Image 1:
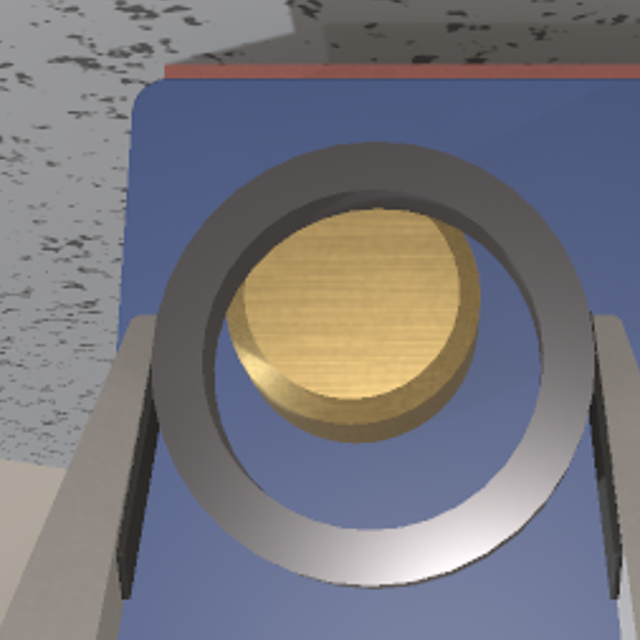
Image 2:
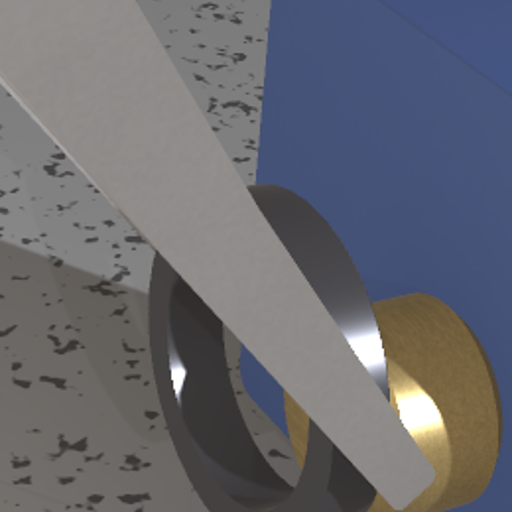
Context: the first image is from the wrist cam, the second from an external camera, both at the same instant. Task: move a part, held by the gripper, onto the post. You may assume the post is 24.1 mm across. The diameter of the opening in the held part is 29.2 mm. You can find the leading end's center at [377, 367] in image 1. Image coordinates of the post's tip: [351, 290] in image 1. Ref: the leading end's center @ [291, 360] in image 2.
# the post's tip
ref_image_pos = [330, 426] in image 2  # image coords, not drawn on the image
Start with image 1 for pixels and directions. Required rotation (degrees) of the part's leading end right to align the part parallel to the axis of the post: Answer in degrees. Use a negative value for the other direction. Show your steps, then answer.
Leading end at [377, 367]
10 mm back along its center line: [369, 348]
If it were straight, that would be at [372, 345]
The difference has a component of 3.1 px left
At about 11.92 px/mm, that's 3.1 / 11.92 = 0.3 mm
Its back end leans asin(0.3 / 10) = 2° that way, so its leading end points right
=> -2

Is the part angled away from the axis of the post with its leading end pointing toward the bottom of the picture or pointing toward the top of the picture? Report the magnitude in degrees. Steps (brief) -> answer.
Leading end at [377, 367]
10 mm back along its center line: [369, 348]
If it were straight, that would be at [372, 345]
The difference has a component of 3.2 px toward the bottom of the picture
At about 11.83 px/mm, that's 3.2 / 11.83 = 0.3 mm
Its back end leans asin(0.3 / 10) = 2° that way, so its leading end points toward the top of the picture
=> up, 2°

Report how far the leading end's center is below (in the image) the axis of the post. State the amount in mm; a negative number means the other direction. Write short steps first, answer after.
Leading end at [377, 367], post at [351, 290]
Gap along the axis ≈ 4.1 mm
Pushed straight on, it lands at [378, 376]
Its miss has a component of 85.7 px toward the bottom of the picture
Scale that way ≈ 10.73 px/mm
Offset = 85.7 / 10.73 = 8.0 mm
=> 8.0

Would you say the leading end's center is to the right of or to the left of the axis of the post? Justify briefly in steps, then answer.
Leading end at [377, 367], post at [351, 290]
Gap along the axis ≈ 4.1 mm
Pushed straight on, it lands at [378, 376]
Its miss has a component of 27.8 px right
Scale that way ≈ 10.84 px/mm
Offset = 27.8 / 10.84 = 2.6 mm
=> right
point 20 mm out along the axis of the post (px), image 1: [339, 234]
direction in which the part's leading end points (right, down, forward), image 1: [0.04, 0.32, 0.95]
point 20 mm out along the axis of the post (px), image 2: [163, 470]
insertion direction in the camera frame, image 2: [0.85, -0.17, 0.51]
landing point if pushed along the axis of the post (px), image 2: [324, 352]
